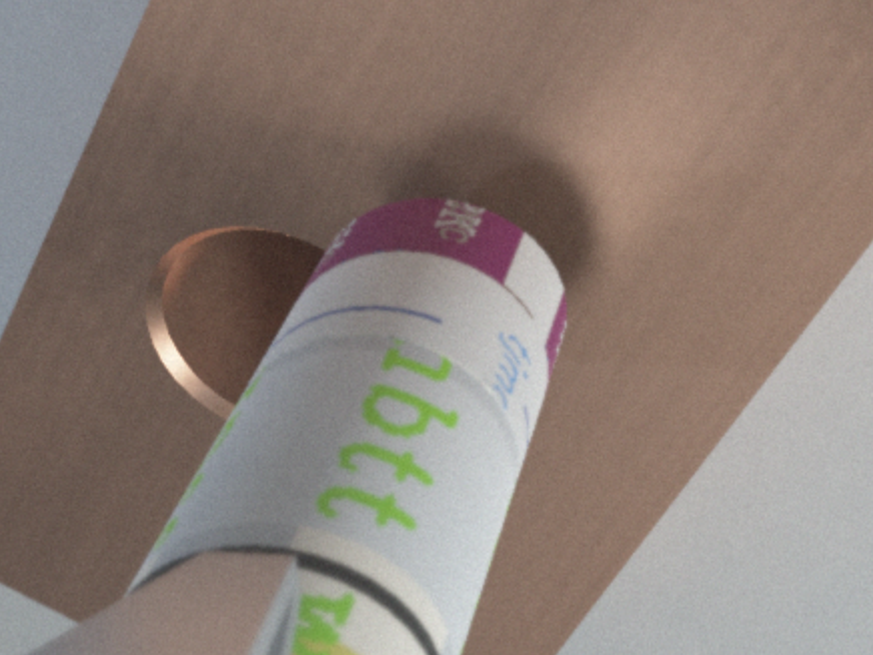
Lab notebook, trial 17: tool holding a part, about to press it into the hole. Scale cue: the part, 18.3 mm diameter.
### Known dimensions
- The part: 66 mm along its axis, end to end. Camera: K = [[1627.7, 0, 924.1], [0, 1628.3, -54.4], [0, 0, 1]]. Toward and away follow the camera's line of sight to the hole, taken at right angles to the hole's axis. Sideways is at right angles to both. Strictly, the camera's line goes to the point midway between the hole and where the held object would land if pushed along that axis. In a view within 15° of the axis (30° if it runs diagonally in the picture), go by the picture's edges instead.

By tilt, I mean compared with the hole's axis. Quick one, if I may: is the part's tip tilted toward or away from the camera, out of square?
Away

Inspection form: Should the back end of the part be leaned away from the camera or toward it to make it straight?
The back end should be leaned 6° away from the camera.

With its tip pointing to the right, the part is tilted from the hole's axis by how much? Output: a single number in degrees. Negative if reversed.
-5

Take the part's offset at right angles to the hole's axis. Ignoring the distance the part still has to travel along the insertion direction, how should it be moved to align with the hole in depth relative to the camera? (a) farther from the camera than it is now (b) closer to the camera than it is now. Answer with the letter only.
a

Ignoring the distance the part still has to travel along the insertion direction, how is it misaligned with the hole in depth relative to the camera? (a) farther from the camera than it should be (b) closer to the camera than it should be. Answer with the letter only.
b

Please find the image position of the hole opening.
x=274, y=338

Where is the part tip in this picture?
x=444, y=300

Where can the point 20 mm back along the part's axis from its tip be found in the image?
x=358, y=491

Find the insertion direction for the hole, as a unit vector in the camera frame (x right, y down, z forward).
[0.12, -0.42, 0.90]

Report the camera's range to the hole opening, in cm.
14.5 cm

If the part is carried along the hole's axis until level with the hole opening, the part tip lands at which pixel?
x=470, y=258

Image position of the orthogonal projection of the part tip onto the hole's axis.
x=241, y=381

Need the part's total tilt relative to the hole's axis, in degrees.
7
